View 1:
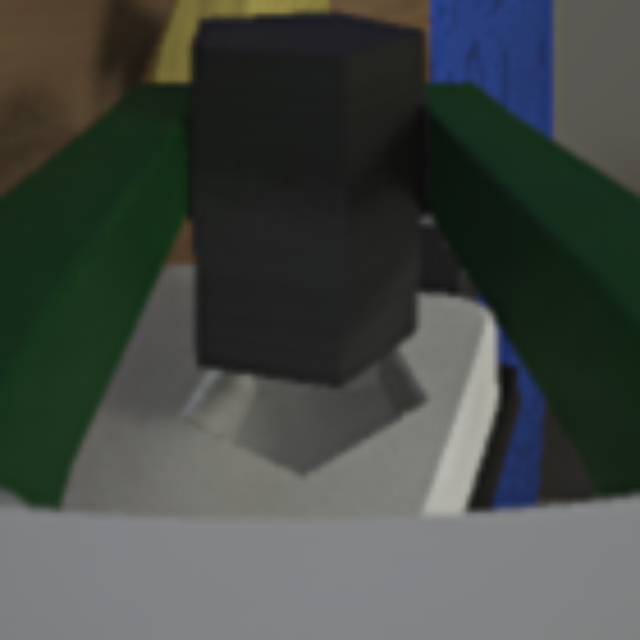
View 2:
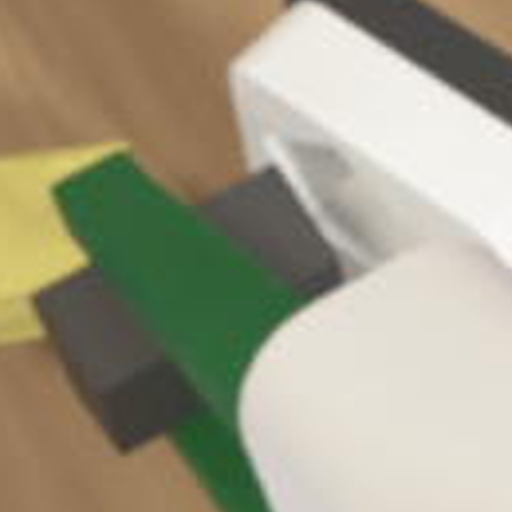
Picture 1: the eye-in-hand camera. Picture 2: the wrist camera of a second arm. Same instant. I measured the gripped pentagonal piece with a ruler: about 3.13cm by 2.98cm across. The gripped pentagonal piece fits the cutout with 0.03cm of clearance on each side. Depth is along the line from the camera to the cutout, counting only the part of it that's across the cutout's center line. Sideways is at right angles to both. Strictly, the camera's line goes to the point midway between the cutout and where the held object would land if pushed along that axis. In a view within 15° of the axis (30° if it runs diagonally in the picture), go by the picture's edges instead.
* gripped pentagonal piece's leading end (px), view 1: (297, 335)
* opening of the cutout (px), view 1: (304, 384)
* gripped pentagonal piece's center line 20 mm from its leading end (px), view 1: (298, 202)
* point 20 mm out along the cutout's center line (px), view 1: (286, 278)
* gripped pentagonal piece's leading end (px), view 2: (303, 239)
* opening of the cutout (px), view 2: (342, 207)
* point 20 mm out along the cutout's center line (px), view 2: (261, 290)
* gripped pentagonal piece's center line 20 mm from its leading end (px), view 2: (198, 297)
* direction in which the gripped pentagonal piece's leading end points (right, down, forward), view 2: [0.83, -0.46, 0.32]
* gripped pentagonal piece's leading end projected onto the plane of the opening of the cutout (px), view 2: (337, 205)
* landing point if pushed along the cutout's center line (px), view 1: (304, 377)
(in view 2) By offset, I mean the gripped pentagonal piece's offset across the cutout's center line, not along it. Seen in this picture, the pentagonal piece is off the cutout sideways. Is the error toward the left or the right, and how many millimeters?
Toward the left, 1 mm
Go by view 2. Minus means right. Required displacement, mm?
-1 mm
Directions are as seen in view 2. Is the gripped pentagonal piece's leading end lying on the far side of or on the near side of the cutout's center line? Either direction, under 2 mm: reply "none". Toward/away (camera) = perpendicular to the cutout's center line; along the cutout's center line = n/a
none
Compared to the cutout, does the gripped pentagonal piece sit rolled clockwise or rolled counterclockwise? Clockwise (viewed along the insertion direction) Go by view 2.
counterclockwise
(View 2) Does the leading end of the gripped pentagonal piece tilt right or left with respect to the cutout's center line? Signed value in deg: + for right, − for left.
16
